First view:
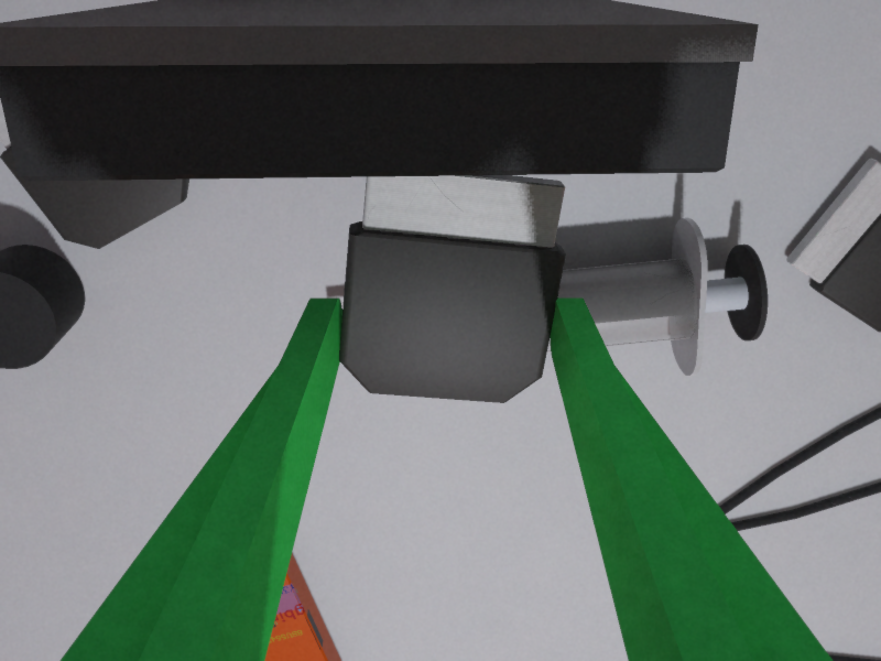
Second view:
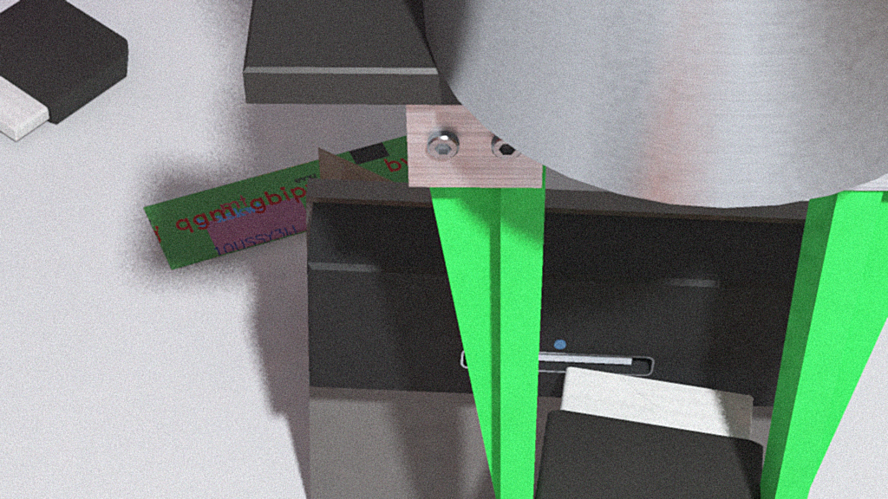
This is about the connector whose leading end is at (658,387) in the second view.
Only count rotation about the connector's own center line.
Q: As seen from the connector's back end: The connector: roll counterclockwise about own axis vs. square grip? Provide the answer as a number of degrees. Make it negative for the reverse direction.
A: -4.6
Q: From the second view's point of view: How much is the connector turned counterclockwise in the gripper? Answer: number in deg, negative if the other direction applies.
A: -4.6
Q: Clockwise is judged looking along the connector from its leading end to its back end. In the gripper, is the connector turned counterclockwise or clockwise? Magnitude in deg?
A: counterclockwise, 4.6 degrees
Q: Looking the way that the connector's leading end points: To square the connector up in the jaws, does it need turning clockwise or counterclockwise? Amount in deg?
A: counterclockwise, 4.6 degrees
